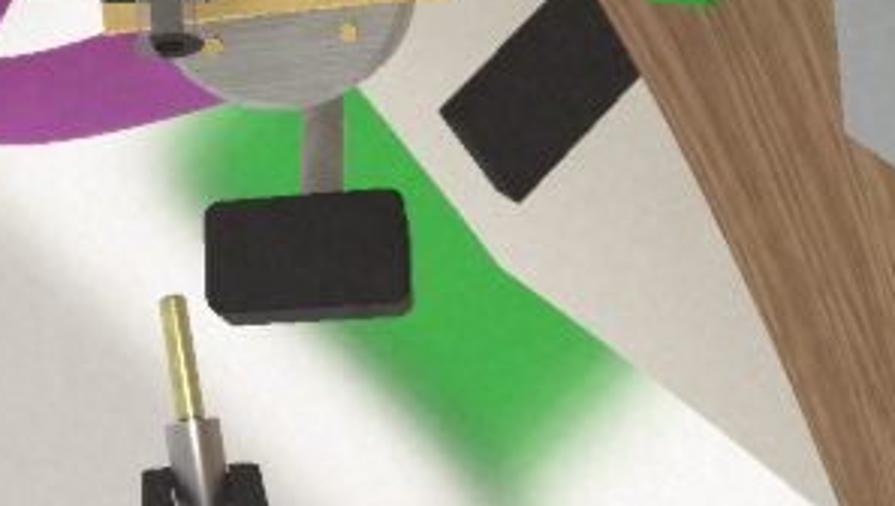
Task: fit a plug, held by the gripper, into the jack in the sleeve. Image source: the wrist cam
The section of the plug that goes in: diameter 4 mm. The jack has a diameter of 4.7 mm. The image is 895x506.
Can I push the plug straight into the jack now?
Not yet. Tilt the plug's tail end 5° left, pivoting on its tip. Move the plug 0.19 cm right and 0.17 cm closer to the camera. Then slide it straight in.

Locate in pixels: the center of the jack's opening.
(168, 46)

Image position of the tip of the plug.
(171, 296)

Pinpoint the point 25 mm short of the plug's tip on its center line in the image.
(199, 470)

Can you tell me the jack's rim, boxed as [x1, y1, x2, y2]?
[152, 40, 184, 51]

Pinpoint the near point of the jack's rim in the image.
(168, 40)

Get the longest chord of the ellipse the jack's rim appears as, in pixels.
32 px

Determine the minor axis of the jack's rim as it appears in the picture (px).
11 px

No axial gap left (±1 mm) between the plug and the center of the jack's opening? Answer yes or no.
No

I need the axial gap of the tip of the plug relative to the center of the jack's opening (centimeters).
3.72 cm

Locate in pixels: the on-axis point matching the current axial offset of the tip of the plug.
(185, 293)

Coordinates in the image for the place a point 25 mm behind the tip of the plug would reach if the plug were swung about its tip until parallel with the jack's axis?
(183, 472)
